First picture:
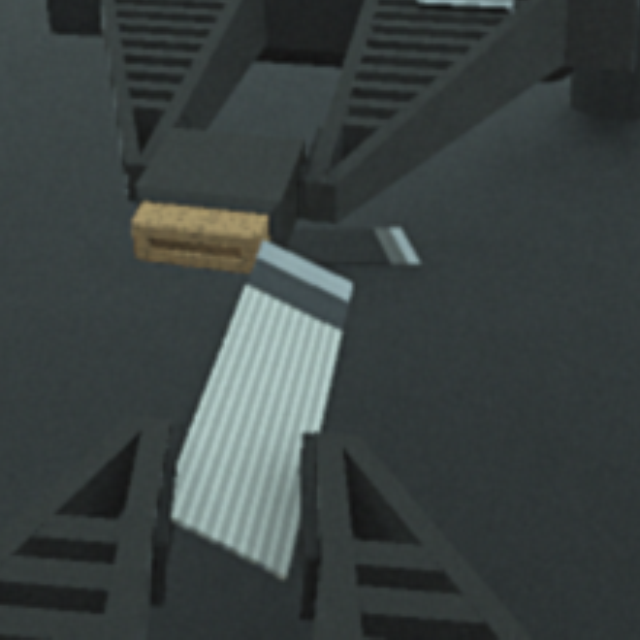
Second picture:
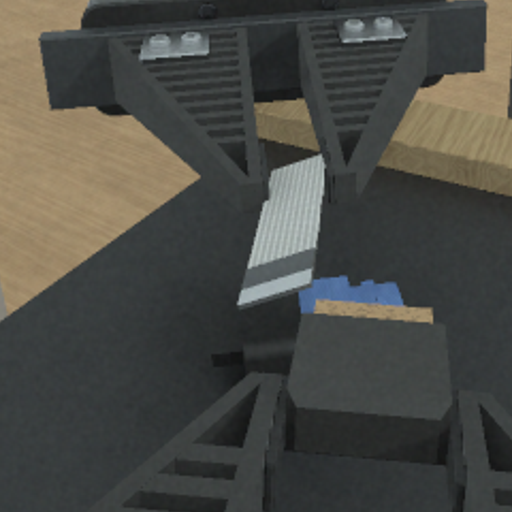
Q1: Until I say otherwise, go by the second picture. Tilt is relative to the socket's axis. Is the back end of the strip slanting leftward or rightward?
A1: It slants leftward.

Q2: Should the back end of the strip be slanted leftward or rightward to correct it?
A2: It should be slanted rightward.

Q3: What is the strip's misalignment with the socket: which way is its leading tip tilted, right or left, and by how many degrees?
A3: Right, 2.4 degrees

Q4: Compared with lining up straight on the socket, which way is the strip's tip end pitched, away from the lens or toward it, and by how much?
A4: Away from the lens, 3.7°

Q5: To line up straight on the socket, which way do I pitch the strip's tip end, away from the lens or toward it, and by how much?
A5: Toward the lens, 3.7°

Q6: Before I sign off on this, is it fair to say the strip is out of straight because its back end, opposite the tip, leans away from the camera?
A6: No

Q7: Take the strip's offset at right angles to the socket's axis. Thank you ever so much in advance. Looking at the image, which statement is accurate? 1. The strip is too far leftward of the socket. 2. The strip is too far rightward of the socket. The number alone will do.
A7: 1
